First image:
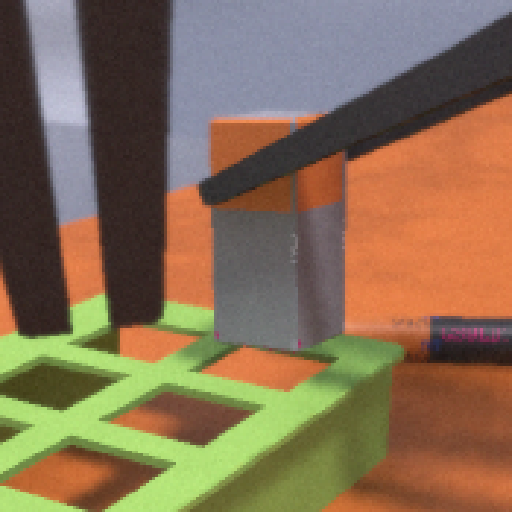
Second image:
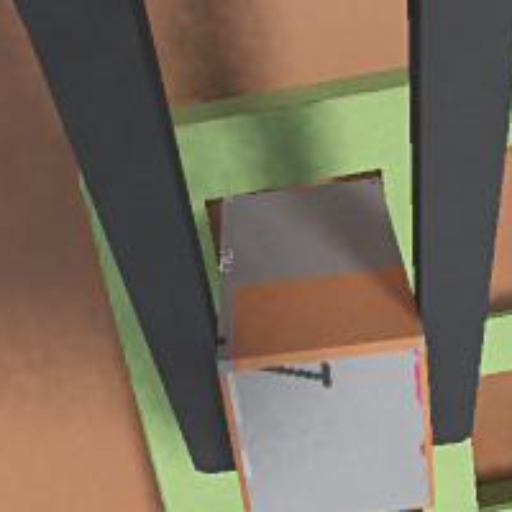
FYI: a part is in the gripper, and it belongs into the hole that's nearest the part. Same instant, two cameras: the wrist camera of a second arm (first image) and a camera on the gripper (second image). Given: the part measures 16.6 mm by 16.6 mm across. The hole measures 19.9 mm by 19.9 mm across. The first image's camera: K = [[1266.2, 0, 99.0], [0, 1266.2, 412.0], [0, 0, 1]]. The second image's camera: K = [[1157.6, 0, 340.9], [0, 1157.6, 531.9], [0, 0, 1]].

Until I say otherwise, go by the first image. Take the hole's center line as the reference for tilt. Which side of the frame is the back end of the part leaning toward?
Left
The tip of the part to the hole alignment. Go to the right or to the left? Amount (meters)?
Left, 0.0026 m
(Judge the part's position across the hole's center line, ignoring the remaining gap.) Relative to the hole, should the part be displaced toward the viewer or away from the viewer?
Away from the viewer
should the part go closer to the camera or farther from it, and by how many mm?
farther from the camera, 1.6 mm
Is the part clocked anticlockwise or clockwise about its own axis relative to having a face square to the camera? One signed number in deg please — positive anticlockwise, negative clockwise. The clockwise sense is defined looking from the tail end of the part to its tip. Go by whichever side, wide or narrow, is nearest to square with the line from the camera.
-31
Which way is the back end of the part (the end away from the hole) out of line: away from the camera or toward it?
Away from the camera
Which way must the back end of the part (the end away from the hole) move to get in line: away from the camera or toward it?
Toward it
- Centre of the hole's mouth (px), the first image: (264, 364)
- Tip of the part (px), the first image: (280, 339)
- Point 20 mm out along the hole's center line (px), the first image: (267, 254)
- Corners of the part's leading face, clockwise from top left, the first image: (219, 344), (265, 326), (339, 334), (296, 353)
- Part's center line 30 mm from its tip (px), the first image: (278, 165)
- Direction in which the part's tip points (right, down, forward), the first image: [0.05, 0.96, 0.28]
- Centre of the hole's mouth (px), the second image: (307, 270)
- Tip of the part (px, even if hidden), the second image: (309, 259)
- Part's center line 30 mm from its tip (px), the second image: (326, 392)
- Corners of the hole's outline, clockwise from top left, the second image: (204, 200), (381, 168), (402, 335), (238, 366)
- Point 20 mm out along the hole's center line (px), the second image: (327, 334)
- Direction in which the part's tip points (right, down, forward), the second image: [-0.07, -0.59, 0.81]
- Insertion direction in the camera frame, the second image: [-0.13, -0.51, 0.85]
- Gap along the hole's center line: 0.0052 m
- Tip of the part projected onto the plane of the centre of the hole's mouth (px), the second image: (304, 244)
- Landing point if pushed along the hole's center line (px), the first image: (279, 367)
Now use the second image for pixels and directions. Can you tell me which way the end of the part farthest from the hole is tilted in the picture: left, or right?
Left
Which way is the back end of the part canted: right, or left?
It's canted left.
